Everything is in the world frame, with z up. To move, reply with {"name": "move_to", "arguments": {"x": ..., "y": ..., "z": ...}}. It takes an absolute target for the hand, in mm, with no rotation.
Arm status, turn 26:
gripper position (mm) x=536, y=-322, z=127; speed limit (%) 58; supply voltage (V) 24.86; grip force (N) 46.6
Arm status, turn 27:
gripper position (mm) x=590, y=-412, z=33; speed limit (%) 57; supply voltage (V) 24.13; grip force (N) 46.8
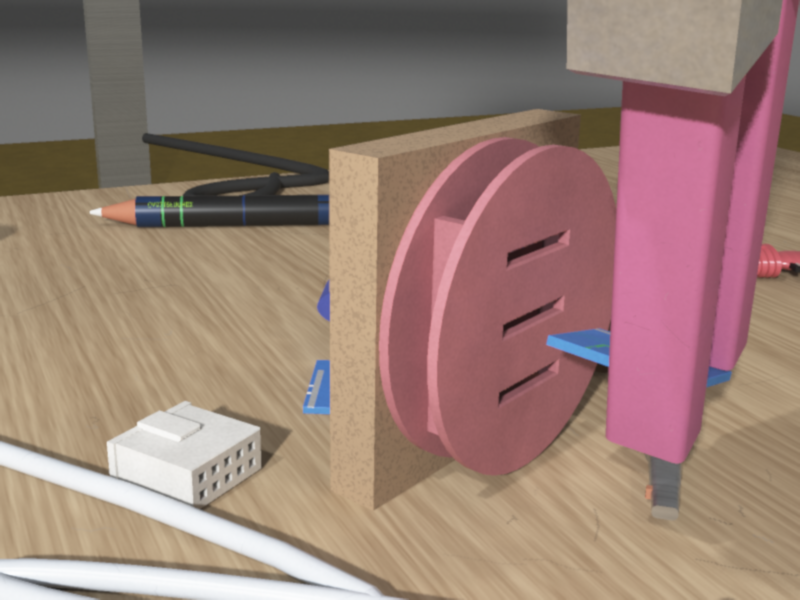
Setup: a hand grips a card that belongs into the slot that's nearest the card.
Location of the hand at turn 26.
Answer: x=536, y=-322, z=127
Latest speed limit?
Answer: 57%
